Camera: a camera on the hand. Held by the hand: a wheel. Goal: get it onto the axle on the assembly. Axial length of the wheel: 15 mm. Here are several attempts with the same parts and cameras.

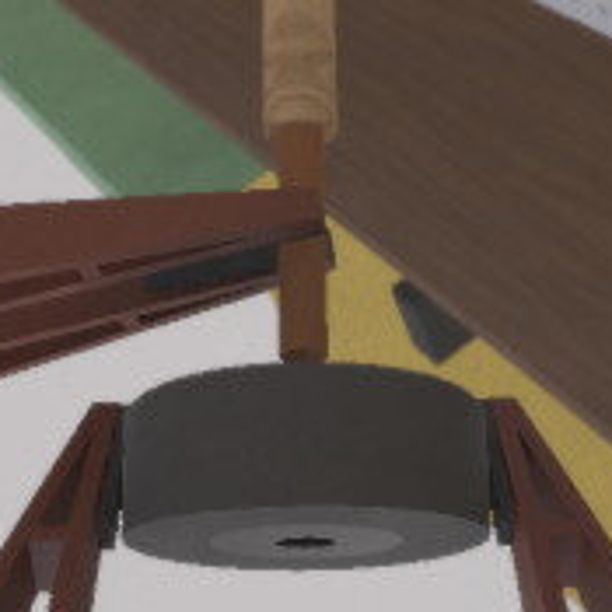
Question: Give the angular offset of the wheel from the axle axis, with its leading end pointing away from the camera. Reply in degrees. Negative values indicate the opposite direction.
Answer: 0
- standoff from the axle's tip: 7 mm

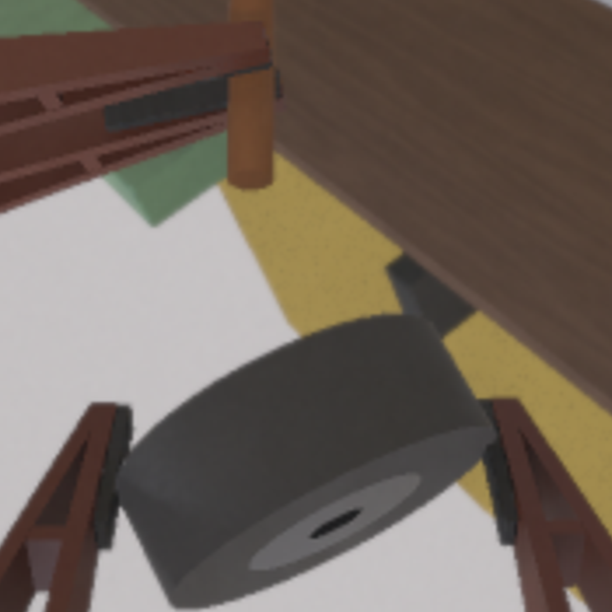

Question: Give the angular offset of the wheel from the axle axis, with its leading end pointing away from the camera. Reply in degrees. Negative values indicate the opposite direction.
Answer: 3
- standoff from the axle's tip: 30 mm

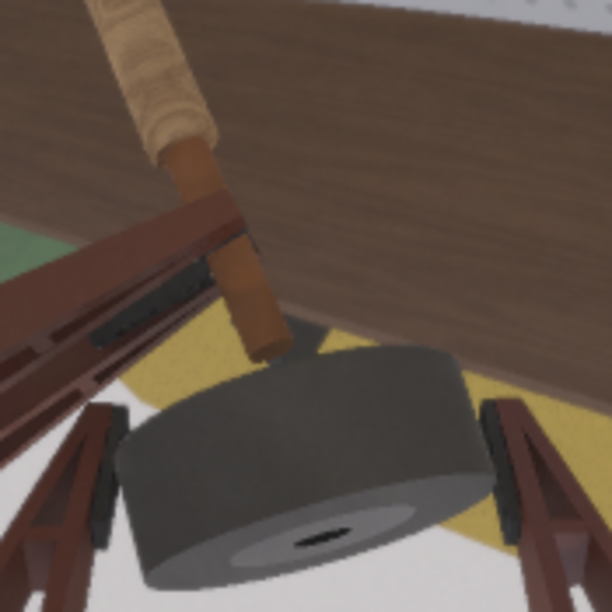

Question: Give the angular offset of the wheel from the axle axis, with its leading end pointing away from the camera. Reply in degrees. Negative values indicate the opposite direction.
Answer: -1
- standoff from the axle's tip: 8 mm

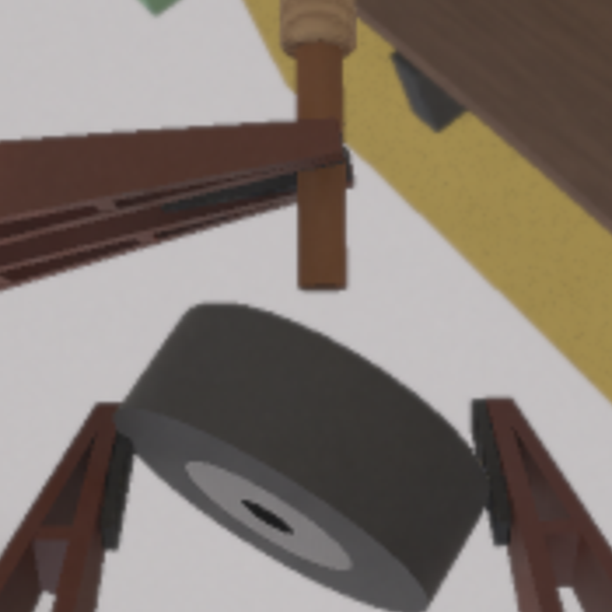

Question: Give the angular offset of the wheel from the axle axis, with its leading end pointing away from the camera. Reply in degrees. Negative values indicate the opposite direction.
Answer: 16
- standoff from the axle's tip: 14 mm

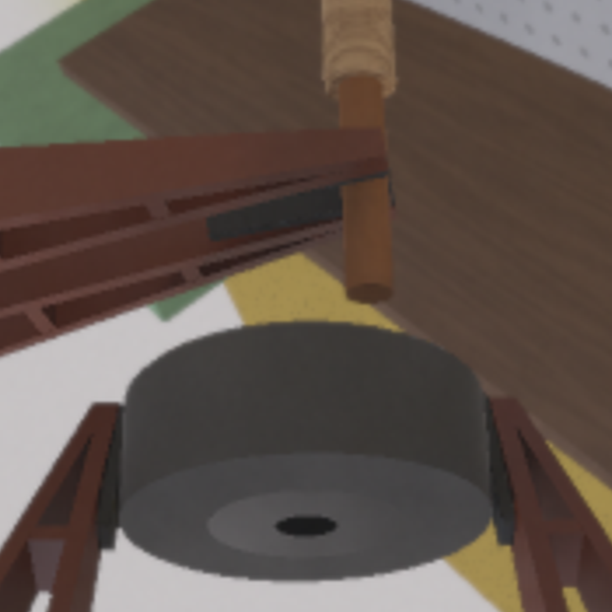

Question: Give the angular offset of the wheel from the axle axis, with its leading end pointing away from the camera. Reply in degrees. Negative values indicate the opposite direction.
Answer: 5
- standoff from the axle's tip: 13 mm

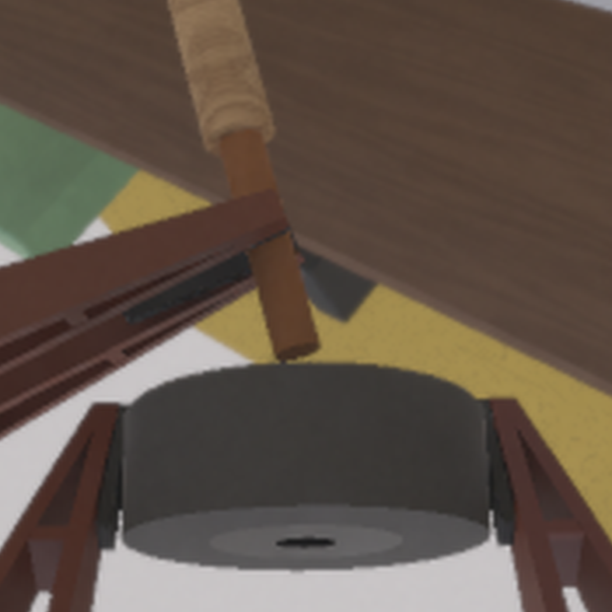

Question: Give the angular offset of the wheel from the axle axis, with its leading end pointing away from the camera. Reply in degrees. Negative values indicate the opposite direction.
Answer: 2
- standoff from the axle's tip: 9 mm

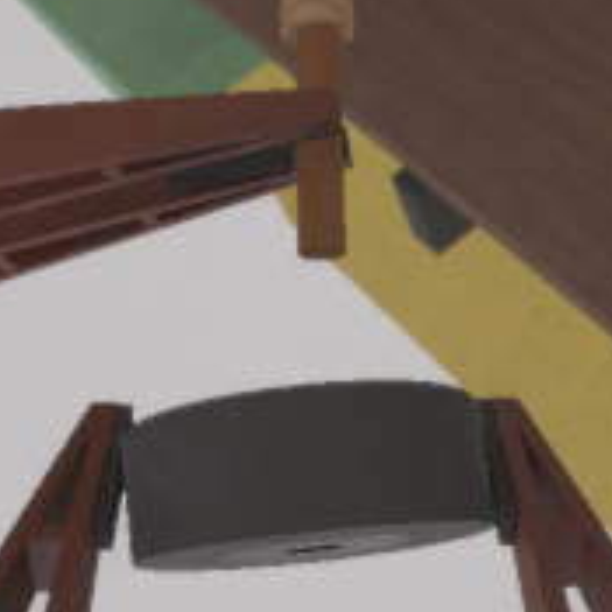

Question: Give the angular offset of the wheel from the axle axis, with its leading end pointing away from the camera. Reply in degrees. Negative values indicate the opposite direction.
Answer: 0
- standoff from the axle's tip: 21 mm

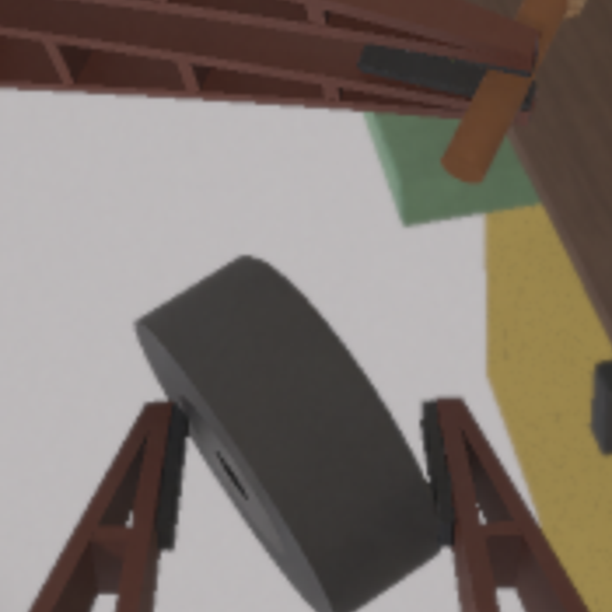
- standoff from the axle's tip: 34 mm
